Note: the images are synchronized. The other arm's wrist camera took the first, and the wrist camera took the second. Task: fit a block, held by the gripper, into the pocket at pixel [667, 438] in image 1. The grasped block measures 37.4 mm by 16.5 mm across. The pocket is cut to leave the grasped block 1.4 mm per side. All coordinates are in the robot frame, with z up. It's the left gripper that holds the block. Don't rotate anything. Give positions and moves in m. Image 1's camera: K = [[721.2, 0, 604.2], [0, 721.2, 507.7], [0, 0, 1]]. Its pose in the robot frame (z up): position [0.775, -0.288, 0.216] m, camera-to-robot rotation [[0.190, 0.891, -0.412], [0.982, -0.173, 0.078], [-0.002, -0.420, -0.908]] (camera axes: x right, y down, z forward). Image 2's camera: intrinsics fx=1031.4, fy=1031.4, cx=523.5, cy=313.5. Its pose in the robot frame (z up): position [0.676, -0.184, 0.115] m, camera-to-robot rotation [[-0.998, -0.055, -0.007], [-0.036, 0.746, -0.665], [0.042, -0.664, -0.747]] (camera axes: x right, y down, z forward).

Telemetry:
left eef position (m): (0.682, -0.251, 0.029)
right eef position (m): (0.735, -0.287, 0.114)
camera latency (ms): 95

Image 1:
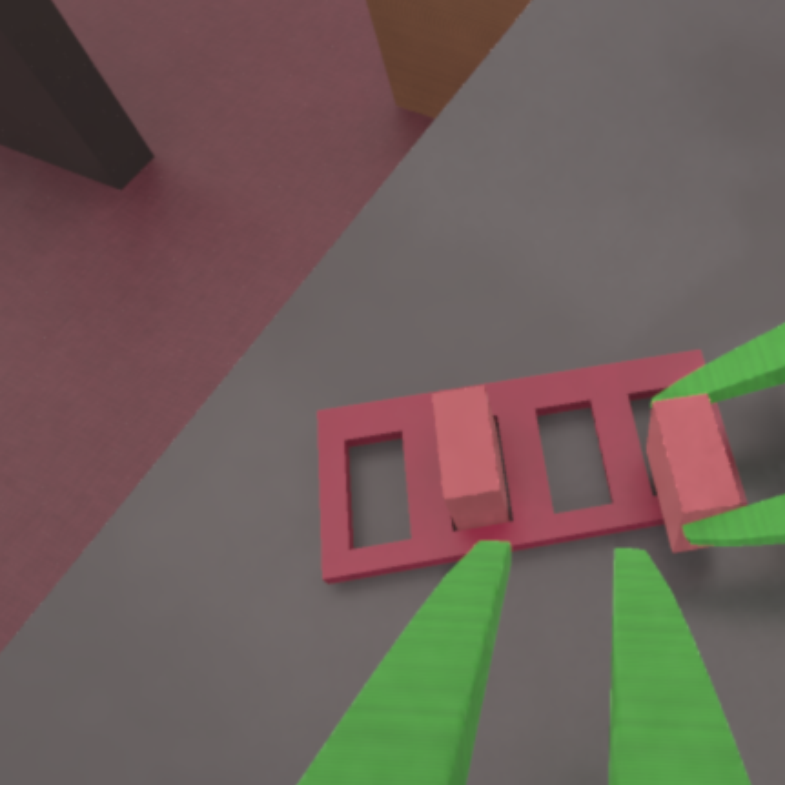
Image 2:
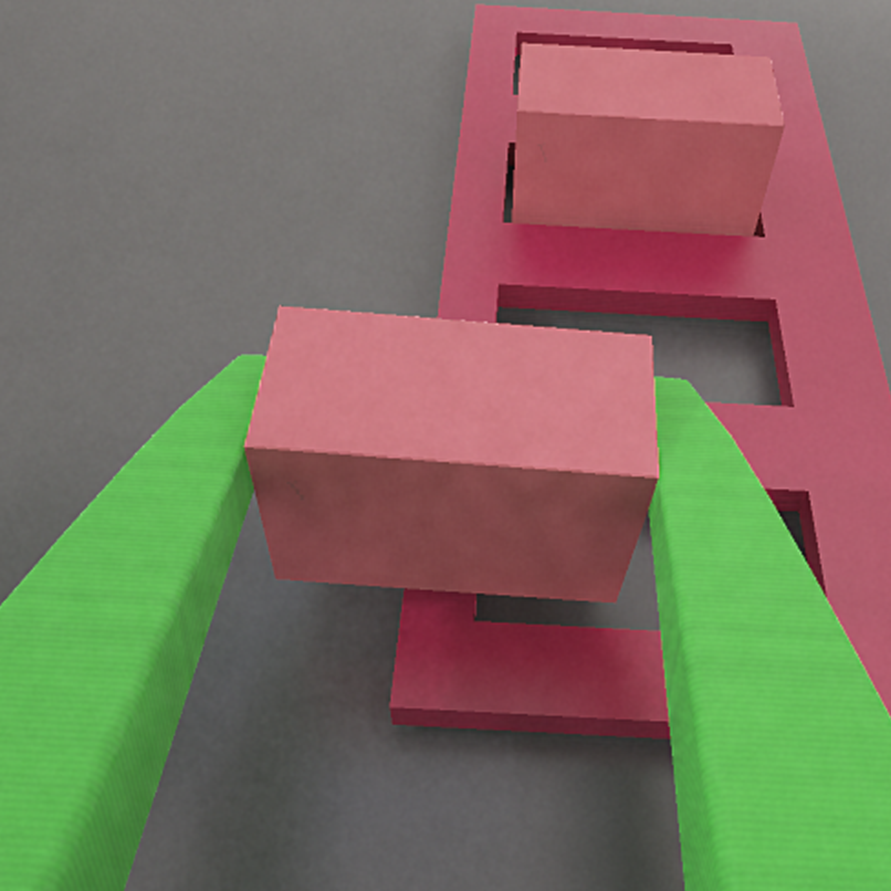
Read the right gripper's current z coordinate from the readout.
0.114 m

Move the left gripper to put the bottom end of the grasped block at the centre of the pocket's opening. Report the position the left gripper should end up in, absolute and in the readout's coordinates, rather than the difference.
(0.659, -0.251, 0.026)

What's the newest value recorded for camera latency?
95 ms

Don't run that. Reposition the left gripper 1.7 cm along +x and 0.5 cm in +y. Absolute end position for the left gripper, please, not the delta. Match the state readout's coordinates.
(0.699, -0.246, 0.029)
